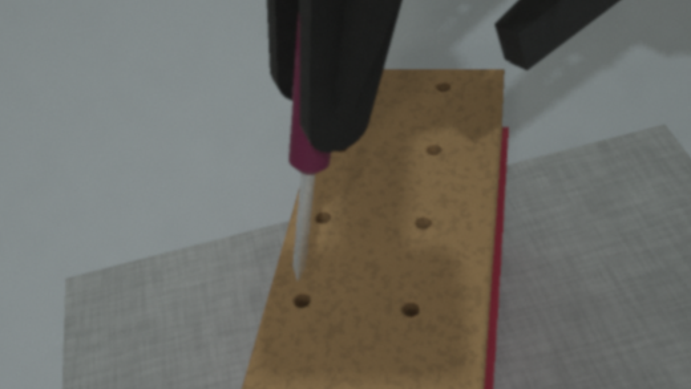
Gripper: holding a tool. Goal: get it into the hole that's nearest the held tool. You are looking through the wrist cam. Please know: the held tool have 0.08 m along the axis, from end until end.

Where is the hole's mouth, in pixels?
(302, 299)

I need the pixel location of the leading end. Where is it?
(298, 280)

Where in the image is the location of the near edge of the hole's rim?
(304, 306)

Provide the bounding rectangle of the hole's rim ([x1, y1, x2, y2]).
[293, 293, 310, 307]

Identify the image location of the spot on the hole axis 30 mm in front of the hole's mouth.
(275, 213)

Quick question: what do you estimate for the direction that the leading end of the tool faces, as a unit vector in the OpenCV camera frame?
[-0.09, 0.78, 0.62]

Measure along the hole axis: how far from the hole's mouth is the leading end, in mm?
12.5 mm

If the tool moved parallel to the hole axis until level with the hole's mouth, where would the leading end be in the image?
(308, 313)

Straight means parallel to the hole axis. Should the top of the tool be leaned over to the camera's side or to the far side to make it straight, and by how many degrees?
To the camera's side, 9 degrees.

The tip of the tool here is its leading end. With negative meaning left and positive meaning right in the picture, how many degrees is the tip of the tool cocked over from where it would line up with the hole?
-16°

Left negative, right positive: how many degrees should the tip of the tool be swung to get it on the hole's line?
16°

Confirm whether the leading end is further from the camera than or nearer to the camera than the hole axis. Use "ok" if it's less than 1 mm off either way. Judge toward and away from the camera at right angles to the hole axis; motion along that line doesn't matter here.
Nearer

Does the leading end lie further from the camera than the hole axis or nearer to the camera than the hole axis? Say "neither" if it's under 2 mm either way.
Nearer

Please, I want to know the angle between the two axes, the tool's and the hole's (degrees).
18
